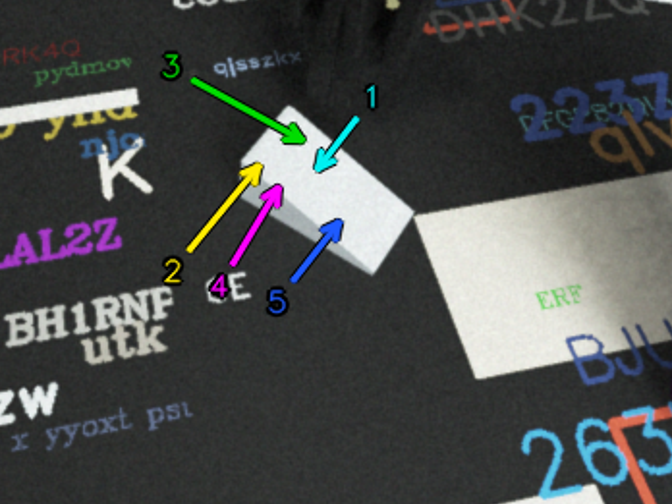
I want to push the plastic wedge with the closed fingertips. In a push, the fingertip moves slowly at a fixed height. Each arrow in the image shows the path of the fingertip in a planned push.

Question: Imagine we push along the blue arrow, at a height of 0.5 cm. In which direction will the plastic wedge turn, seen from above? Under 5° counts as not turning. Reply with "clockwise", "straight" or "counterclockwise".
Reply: counterclockwise

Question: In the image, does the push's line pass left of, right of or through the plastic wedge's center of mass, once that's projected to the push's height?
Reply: Right of it

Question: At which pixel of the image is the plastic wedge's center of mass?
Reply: (310, 184)

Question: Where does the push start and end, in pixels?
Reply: From (293, 279) to (338, 222)
